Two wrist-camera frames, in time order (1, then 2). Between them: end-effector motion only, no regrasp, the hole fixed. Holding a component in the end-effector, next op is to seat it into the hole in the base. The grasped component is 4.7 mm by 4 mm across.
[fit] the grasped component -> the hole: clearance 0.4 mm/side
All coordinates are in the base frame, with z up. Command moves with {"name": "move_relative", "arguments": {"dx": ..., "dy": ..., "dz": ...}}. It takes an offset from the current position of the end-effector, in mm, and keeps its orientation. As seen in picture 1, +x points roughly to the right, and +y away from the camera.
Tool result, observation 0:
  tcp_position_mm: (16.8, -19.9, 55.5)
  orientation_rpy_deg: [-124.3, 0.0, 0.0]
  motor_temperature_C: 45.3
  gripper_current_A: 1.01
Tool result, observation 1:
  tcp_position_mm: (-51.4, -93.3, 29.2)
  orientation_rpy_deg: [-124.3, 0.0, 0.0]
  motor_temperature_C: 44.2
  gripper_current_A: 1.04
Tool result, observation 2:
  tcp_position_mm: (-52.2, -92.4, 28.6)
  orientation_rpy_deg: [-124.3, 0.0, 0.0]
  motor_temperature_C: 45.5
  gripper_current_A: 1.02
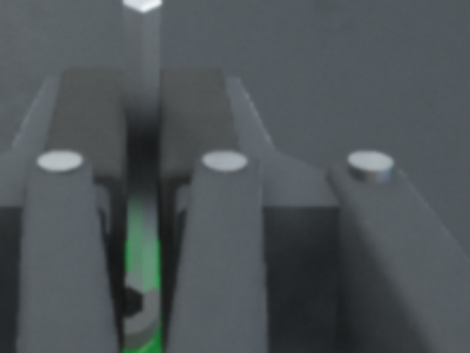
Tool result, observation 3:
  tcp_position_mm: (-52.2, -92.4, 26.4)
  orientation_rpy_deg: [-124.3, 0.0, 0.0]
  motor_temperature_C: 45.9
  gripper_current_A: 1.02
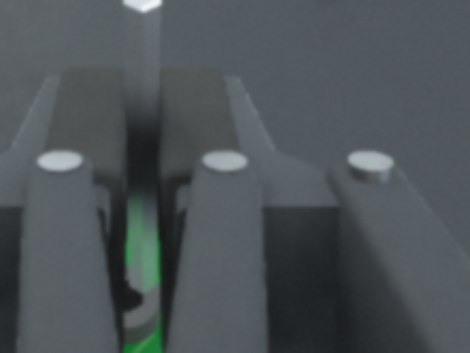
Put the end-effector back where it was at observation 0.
{"name": "move_relative", "arguments": {"dx": 69.0, "dy": 72.5, "dz": 29.1}}

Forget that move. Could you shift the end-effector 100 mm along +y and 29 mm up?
{"name": "move_relative", "arguments": {"dx": 0.0, "dy": 100.0, "dz": 29.0}}
